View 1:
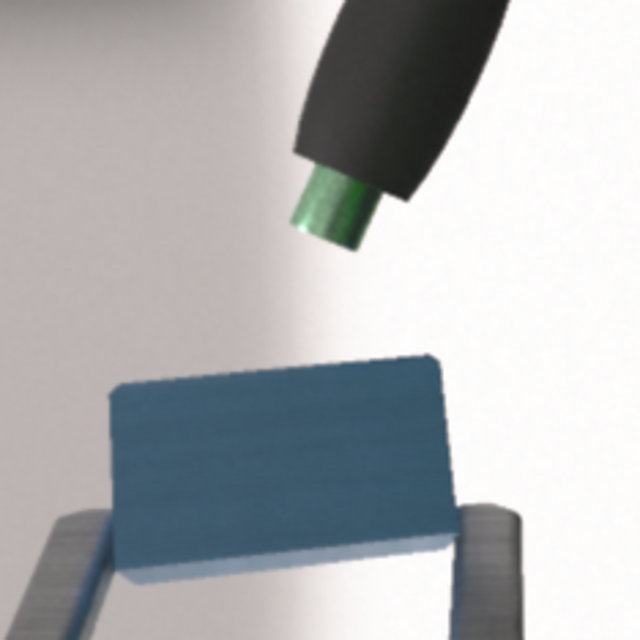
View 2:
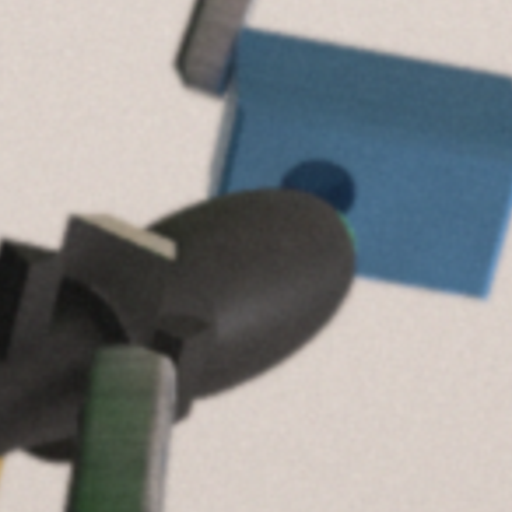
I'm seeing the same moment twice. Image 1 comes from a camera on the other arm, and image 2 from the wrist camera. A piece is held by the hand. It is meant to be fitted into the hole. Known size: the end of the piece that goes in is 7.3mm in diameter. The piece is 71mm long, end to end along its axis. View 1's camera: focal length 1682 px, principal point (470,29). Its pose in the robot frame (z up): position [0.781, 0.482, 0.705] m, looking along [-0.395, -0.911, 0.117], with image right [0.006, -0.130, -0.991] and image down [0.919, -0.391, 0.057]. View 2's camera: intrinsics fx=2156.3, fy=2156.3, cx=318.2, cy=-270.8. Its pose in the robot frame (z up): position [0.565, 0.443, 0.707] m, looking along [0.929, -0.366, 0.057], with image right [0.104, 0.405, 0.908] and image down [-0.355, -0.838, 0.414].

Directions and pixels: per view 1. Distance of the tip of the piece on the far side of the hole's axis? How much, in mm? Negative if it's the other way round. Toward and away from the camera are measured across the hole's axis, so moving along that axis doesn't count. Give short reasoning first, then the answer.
View 1: tip at (323,238), hole at (332,377)
View 2: tip at (322,244), hole at (317,192)
Let g be the gap along the axis, d the offset away from view 1's camera, and s the offset to the right in view 1
s ≈ 0.2 mm
In view 1 it looks 13.0 mm out along the axis: 0.98 g - 0.18 d = 13.0
In view 2 it looks 4.7 mm out along the axis: 0.55 g + 0.81 d - 0.2 s = 4.7
Solving: g = 12.8 mm, d = -2.8 mm
=> -2.8
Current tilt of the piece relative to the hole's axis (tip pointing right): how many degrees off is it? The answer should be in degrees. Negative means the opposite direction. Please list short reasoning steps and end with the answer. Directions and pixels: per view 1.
Tip at (323,238)
20 mm back along its center line: (408,48)
If it were straight, that would be at (306,44)
The difference has a component of 98.9 px right
At about 10.18 px/mm, that's 98.9 / 10.18 = 9.7 mm
Its back end leans asin(9.7 / 20) = 29° that way, so its tip points left
=> -29
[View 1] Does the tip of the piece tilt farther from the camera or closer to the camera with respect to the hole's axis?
farther
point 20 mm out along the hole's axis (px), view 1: (315,174)
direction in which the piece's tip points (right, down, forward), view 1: [-0.40, 0.91, -0.12]
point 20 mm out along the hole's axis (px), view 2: (319,315)
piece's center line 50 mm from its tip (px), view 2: (41,374)
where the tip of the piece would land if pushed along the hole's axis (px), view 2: (321,169)
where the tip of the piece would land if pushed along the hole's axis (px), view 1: (334,371)
